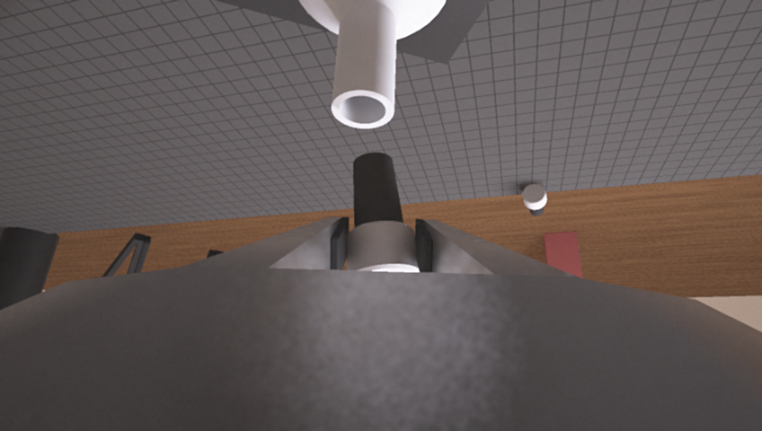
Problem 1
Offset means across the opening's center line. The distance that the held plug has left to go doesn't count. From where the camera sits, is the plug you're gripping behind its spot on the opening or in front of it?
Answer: Behind
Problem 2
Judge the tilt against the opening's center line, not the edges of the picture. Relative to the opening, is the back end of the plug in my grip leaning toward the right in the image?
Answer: Yes
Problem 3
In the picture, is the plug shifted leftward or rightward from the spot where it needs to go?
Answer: It's shifted rightward.
